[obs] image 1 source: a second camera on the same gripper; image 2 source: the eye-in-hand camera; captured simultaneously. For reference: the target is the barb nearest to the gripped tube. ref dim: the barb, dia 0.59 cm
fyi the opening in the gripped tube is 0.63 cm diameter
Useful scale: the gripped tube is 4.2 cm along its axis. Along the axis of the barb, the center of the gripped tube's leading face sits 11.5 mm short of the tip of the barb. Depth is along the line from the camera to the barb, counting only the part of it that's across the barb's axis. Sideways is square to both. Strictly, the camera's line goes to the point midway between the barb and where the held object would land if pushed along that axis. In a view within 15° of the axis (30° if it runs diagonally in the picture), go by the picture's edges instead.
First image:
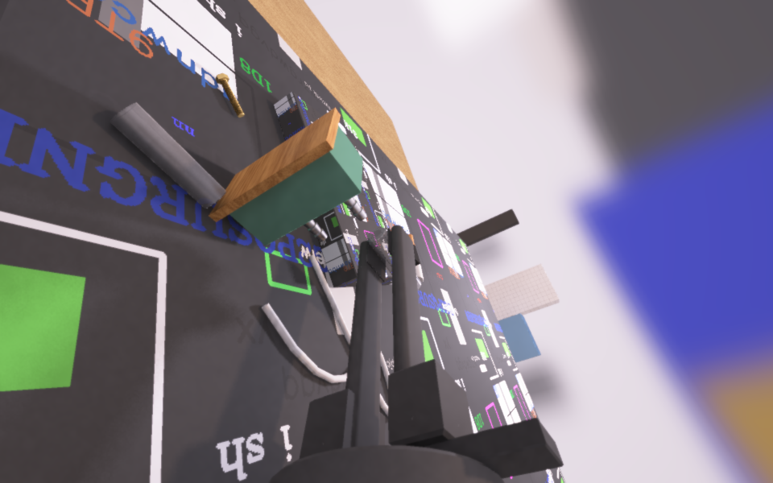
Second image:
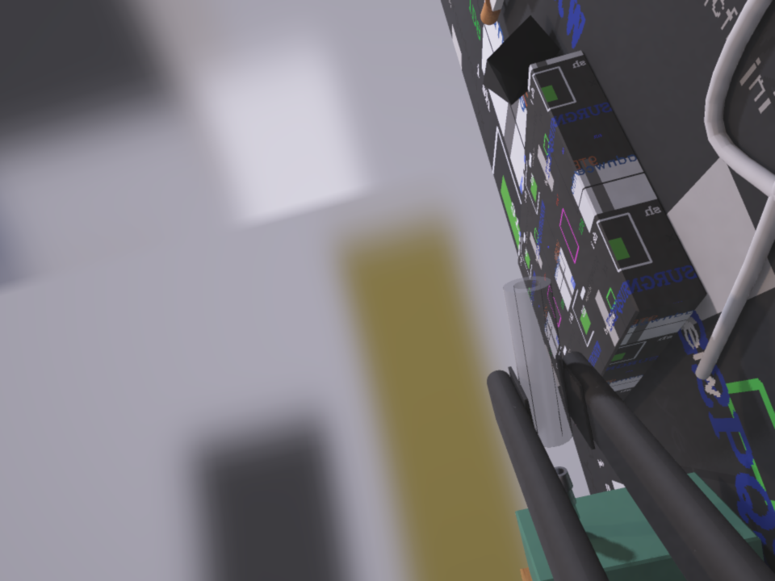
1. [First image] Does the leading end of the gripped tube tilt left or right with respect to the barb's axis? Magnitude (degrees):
4° right

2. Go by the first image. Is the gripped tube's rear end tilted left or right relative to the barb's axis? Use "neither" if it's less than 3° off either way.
Left

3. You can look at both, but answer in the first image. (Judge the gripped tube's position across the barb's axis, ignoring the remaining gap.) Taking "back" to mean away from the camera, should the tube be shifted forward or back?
back

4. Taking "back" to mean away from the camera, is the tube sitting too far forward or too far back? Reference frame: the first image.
too far forward
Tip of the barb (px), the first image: (363, 217)
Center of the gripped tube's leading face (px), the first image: (375, 234)
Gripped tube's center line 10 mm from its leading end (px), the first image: (385, 247)
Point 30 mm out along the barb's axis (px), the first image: (393, 255)
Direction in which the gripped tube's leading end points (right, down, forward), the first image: [-0.48, -0.71, -0.51]
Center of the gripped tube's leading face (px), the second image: (550, 435)
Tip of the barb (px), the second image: (558, 471)
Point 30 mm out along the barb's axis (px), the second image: (535, 367)
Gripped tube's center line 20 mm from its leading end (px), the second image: (539, 366)
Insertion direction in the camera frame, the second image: [0.26, 0.95, 0.20]
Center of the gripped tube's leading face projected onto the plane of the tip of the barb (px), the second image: (558, 474)
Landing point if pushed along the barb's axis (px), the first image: (363, 218)
